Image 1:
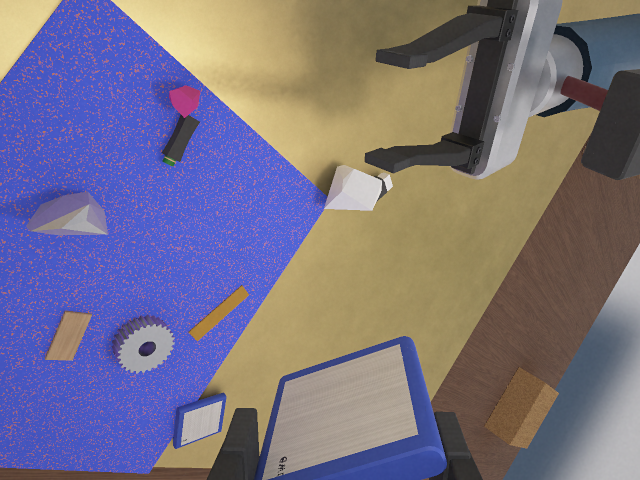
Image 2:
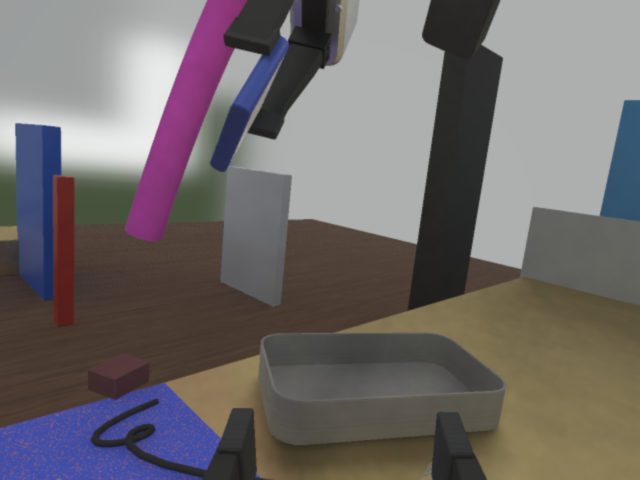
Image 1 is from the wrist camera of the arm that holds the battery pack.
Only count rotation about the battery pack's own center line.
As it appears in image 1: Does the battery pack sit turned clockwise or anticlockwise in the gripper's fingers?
anticlockwise
